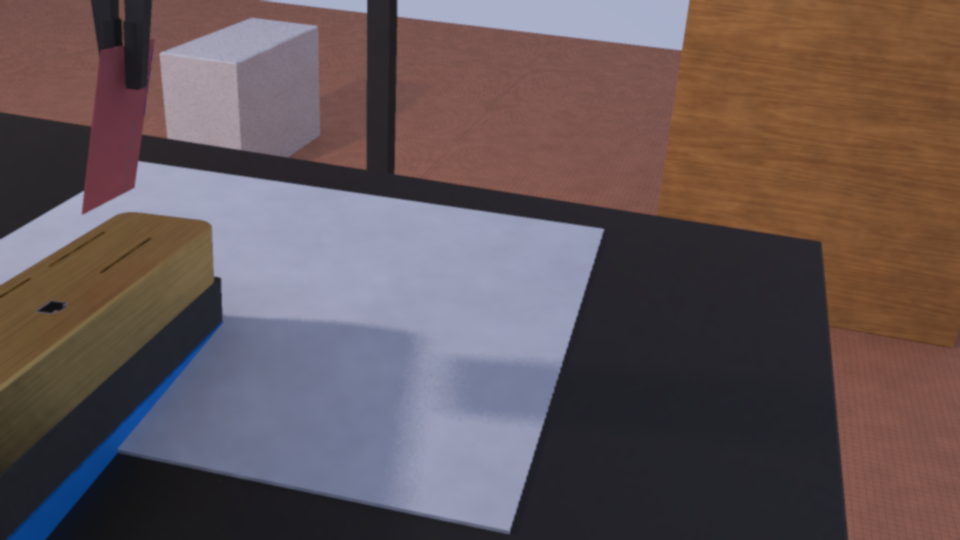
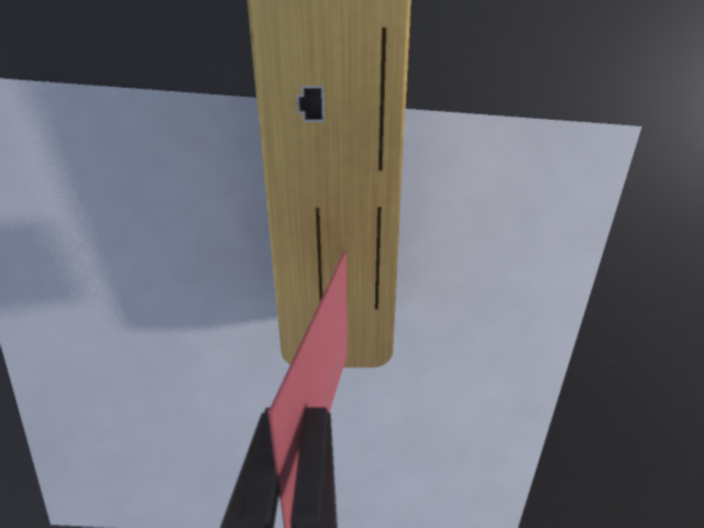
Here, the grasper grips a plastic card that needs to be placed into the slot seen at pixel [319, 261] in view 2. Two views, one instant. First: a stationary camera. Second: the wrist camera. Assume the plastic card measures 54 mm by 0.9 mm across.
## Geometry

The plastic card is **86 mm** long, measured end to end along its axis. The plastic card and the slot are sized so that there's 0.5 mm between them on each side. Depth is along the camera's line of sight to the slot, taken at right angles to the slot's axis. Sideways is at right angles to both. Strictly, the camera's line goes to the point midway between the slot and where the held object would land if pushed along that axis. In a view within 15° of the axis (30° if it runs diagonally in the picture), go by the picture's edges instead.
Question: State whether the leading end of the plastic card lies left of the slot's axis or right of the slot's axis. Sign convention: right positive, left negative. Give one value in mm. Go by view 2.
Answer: 13.8
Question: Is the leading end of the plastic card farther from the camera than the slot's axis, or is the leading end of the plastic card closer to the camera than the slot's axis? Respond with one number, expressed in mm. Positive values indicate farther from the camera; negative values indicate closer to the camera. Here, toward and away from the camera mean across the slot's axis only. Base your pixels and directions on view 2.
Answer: 7.8
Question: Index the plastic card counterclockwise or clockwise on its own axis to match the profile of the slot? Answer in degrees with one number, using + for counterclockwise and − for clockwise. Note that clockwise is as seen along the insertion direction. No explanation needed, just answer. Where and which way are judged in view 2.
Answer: 0.1
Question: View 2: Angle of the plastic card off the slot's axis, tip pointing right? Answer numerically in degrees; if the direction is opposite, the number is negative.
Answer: 10.6
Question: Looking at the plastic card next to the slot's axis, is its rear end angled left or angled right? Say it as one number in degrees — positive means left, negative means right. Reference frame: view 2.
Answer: 10.6
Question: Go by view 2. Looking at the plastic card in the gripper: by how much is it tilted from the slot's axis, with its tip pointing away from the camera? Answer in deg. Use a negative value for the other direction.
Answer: -2.8
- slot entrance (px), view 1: (126, 254)
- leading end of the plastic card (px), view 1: (109, 200)
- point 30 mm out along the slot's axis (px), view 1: (122, 201)
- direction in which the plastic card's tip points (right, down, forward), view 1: [-0.26, 0.90, 0.36]
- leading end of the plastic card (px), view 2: (345, 306)
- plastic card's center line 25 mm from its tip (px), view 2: (332, 341)
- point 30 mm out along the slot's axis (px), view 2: (314, 292)
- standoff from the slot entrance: 26.2 mm
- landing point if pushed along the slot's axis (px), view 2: (346, 278)
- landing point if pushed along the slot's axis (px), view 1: (112, 246)
